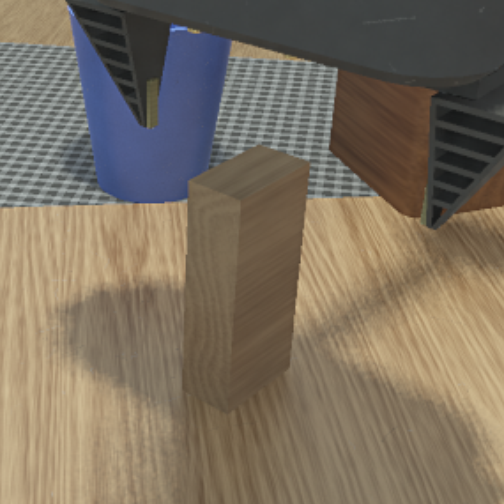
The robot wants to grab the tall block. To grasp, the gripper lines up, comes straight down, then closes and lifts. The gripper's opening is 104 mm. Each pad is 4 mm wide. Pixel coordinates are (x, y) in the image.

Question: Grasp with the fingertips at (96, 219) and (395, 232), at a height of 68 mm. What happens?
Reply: It's held firmly, and lifts cleanly.
